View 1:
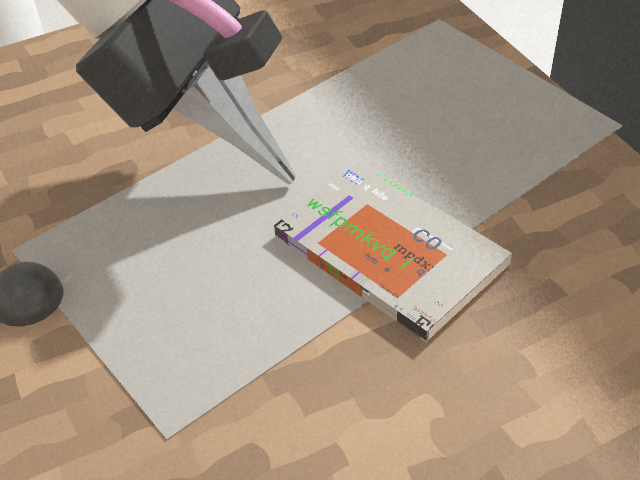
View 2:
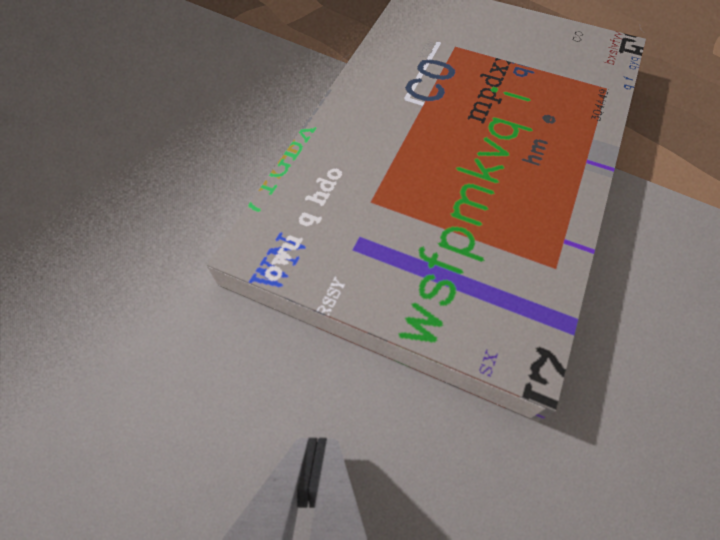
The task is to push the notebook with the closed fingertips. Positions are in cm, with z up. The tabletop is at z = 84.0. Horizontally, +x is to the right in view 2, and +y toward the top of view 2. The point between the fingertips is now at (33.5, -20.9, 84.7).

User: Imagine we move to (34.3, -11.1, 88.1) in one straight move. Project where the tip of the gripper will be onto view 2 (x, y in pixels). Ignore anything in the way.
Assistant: (352, 36)

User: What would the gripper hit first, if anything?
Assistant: Nothing

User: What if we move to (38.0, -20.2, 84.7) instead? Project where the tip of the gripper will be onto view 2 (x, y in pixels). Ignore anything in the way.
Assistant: (511, 412)

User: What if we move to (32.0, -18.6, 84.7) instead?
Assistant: (261, 351)
